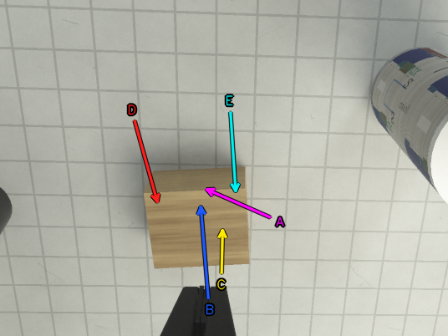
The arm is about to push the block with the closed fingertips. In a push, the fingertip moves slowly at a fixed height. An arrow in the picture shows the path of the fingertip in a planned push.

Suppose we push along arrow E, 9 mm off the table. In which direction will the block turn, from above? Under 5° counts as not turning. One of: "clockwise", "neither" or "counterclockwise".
clockwise
